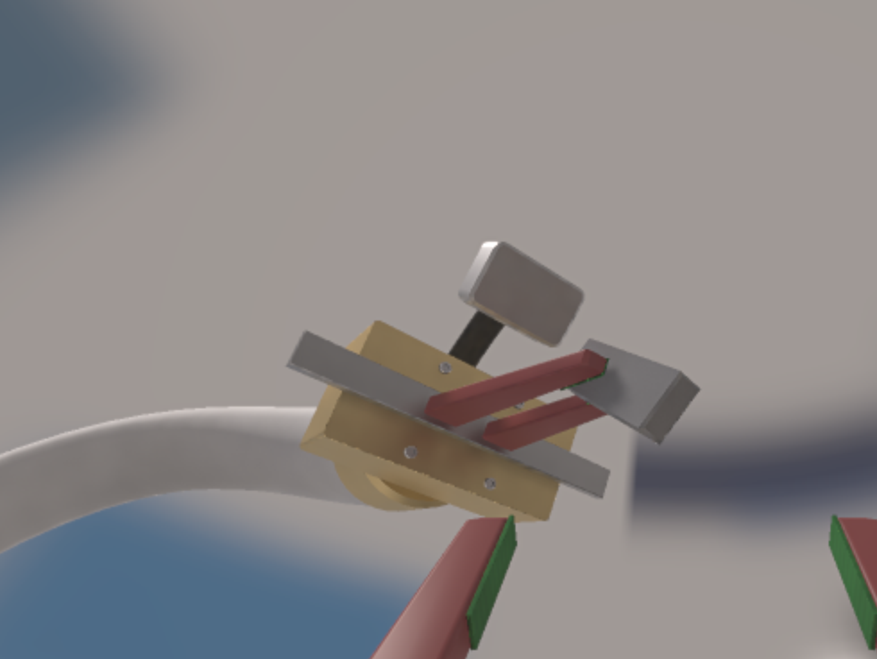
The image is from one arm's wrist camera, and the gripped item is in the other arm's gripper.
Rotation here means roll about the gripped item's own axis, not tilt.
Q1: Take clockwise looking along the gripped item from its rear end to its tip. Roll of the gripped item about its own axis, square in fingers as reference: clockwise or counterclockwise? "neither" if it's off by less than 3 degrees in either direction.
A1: Counterclockwise
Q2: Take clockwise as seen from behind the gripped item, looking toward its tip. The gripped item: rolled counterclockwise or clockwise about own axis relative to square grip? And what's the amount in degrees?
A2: Counterclockwise, 10 degrees
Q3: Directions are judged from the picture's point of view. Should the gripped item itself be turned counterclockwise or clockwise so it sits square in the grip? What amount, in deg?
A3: Counterclockwise, 10 degrees
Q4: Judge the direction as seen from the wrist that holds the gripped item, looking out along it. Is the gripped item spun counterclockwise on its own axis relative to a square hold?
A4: Yes
